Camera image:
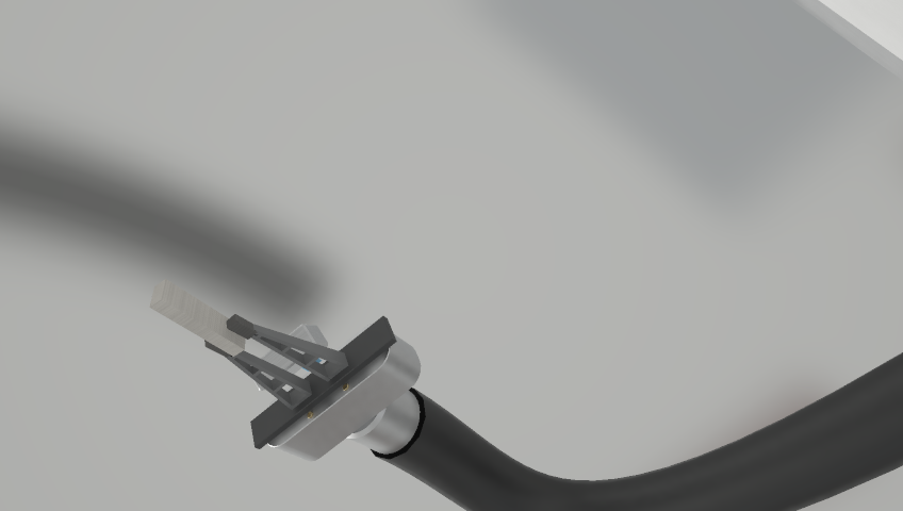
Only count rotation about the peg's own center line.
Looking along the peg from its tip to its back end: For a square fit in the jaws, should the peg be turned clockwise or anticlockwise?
Anticlockwise
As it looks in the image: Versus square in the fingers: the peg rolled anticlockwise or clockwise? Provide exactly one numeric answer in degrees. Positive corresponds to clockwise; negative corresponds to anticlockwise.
10.9
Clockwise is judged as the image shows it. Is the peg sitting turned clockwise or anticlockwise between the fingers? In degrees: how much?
10.9° clockwise
